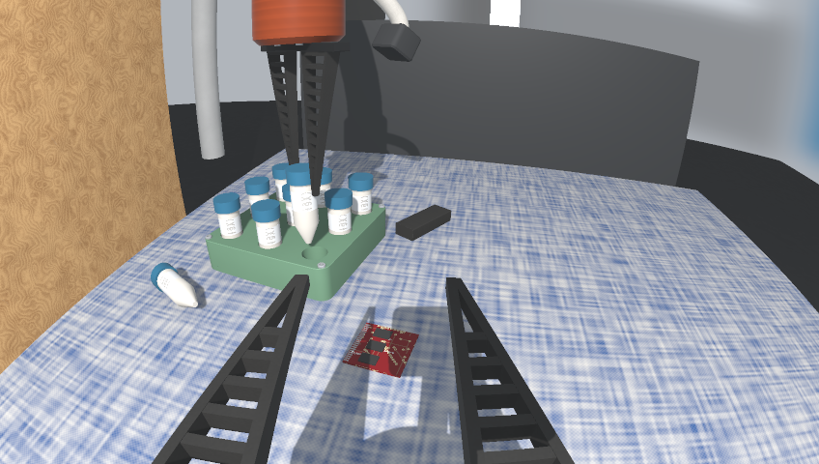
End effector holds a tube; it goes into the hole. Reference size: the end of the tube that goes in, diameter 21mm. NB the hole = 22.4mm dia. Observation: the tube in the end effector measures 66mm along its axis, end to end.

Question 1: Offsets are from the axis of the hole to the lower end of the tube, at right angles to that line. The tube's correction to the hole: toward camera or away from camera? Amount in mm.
Toward camera, 3.8 mm.
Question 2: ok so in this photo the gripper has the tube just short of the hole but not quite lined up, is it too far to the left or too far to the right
too far to the left
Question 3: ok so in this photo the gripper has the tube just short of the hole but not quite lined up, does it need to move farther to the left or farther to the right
farther to the right
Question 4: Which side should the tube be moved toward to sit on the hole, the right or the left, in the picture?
right
